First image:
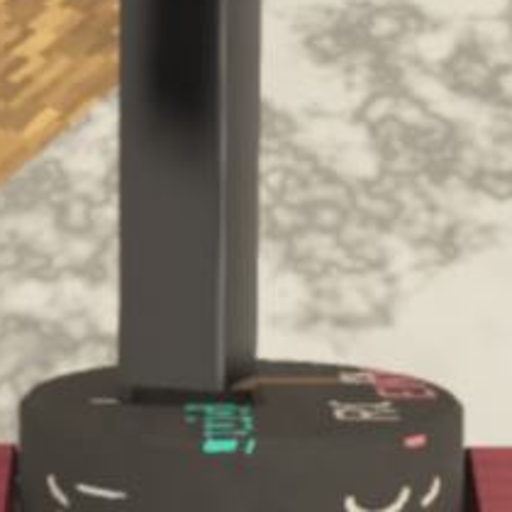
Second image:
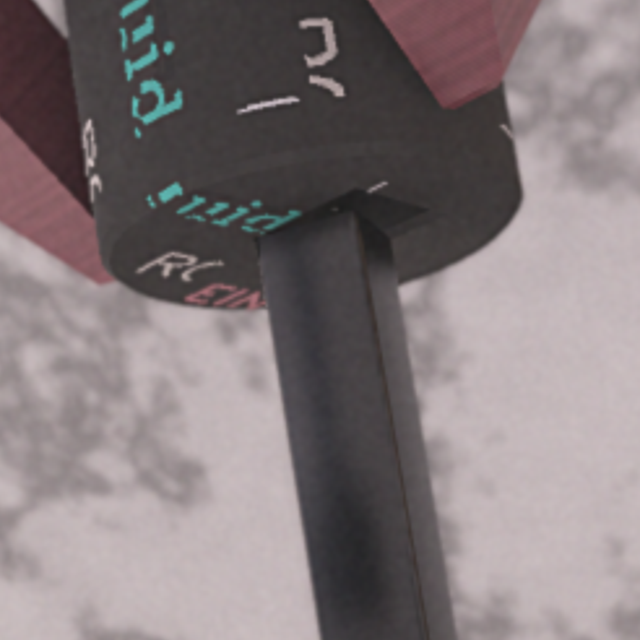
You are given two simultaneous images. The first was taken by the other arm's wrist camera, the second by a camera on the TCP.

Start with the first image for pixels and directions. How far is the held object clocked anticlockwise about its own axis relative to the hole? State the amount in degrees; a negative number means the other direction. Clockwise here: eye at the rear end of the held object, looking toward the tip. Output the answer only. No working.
-21

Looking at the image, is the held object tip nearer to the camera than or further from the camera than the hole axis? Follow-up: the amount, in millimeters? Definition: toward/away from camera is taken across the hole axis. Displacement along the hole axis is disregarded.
nearer, 4 mm

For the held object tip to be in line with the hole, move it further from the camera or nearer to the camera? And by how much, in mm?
further, 4 mm

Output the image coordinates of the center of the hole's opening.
[191, 391]

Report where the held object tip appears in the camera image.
[189, 378]

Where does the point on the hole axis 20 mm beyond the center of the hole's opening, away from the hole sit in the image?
[193, 177]

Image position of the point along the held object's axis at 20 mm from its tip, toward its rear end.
[190, 154]

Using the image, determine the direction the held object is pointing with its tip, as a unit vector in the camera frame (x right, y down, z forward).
[-0.01, 1.00, 0.08]

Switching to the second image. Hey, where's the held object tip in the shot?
[324, 239]

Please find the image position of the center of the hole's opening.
[350, 227]

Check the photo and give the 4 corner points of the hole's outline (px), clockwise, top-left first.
[263, 238], [355, 193], [435, 215], [345, 256]

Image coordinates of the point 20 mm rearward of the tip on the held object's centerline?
[359, 451]

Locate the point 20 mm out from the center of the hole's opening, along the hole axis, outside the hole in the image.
[384, 432]

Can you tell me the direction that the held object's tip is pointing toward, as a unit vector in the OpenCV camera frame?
[-0.16, -0.98, 0.09]

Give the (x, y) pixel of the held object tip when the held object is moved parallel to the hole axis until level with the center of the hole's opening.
[321, 218]

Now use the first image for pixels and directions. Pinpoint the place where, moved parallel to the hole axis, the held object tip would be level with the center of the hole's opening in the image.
[188, 400]
